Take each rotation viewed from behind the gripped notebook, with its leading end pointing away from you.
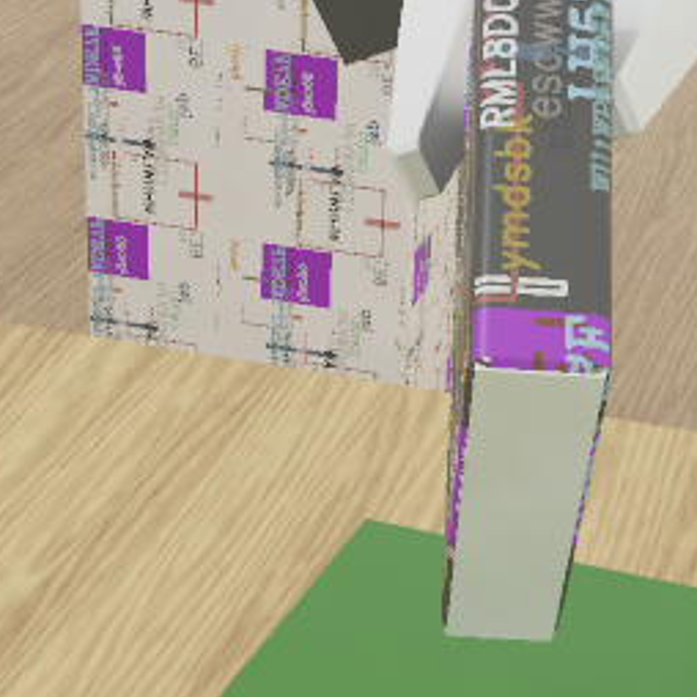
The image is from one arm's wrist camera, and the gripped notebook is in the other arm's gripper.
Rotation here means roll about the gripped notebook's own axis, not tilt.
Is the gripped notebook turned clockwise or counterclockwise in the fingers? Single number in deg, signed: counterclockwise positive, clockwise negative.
+31
